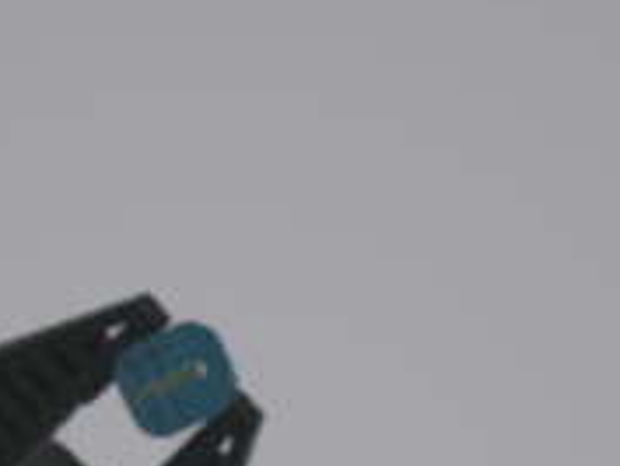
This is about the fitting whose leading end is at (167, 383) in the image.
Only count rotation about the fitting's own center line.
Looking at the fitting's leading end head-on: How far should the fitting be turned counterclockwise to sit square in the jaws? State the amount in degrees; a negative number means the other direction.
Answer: 19
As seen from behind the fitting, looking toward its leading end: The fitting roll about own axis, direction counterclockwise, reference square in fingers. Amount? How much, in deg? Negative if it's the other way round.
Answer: 19
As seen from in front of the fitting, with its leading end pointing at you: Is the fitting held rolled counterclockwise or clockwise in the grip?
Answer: clockwise
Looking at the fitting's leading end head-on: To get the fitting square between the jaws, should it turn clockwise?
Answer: no
